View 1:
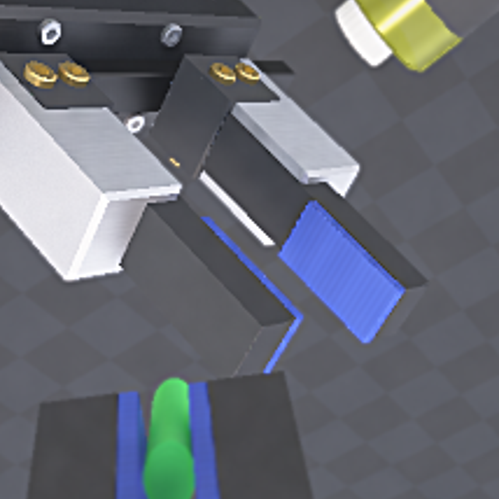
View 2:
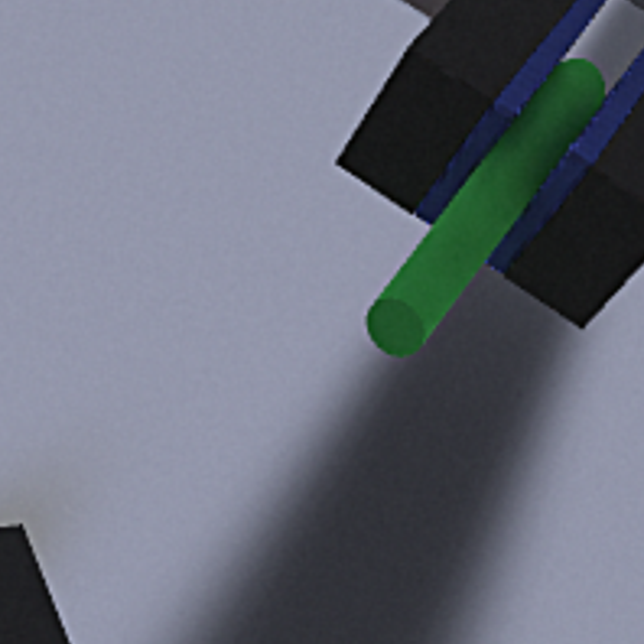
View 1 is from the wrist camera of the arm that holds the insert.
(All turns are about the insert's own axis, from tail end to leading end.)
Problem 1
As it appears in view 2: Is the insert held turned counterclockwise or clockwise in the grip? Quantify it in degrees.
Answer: 11 degrees counterclockwise
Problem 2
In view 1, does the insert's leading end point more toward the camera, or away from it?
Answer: away
